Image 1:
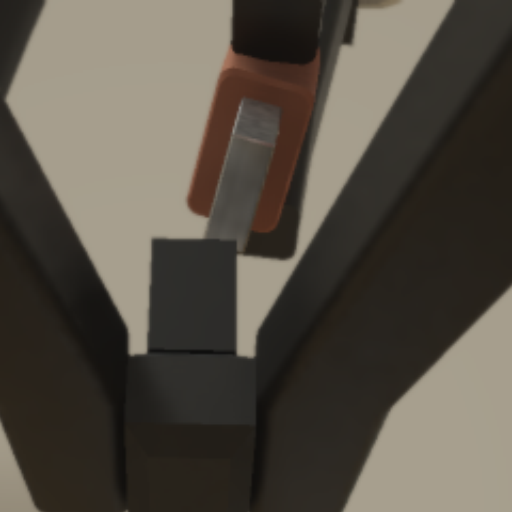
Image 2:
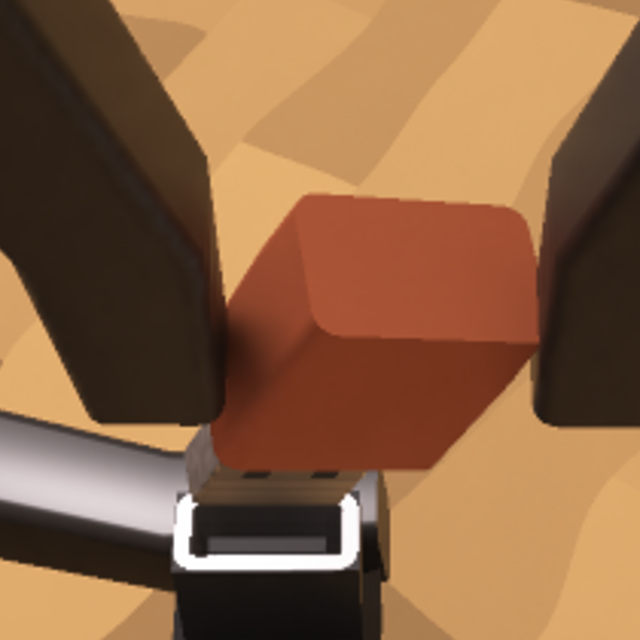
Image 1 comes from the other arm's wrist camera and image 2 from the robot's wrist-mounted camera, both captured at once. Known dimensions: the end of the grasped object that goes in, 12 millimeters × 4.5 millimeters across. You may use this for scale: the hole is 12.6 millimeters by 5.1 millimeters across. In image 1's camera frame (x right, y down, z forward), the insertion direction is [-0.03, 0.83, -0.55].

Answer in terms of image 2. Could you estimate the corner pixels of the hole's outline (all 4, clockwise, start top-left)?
(191, 504), (343, 504), (342, 556), (188, 557)

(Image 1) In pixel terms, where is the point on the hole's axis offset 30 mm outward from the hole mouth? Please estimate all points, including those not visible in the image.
(198, 84)

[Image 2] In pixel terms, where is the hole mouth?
(266, 530)

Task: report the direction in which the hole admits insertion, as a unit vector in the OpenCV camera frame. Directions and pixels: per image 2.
[0.02, 0.58, 0.81]

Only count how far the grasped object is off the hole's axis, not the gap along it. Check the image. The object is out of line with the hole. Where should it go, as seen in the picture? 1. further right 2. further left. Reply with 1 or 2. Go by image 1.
2

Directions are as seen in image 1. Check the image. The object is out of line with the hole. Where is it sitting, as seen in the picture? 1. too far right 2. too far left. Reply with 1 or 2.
1

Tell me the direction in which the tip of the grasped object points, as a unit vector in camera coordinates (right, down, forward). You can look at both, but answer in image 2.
[-0.36, 0.45, 0.82]

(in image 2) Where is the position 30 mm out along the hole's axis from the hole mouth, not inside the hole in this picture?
(240, 302)

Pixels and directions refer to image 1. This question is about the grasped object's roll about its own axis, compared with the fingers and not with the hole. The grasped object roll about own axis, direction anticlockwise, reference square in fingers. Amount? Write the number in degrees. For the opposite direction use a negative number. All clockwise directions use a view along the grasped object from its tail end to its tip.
10

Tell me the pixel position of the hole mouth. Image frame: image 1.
(193, 296)

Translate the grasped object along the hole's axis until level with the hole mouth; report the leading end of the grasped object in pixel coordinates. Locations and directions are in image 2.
(273, 575)

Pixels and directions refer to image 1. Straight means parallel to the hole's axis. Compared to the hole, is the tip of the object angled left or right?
Left.

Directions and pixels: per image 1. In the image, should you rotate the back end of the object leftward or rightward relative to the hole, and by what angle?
Leftward, 6°

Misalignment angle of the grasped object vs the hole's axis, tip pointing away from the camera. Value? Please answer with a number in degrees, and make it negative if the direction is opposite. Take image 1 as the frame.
-23

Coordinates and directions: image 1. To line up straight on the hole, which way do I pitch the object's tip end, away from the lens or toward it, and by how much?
Away from the lens, 23°

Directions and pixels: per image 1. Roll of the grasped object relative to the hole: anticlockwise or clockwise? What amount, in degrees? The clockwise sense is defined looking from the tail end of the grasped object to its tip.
Anticlockwise, 12°

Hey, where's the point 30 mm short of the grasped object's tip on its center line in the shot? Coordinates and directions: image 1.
(261, 102)

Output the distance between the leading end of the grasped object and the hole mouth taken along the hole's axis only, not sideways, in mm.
14.2 mm

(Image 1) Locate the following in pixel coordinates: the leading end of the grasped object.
(237, 195)

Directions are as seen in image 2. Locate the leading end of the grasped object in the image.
(262, 478)

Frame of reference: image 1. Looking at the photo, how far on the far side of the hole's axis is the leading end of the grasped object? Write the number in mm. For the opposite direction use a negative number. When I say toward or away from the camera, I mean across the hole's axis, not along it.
0.8

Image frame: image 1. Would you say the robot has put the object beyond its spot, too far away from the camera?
Yes

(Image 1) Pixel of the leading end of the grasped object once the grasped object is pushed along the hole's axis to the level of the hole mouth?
(237, 301)
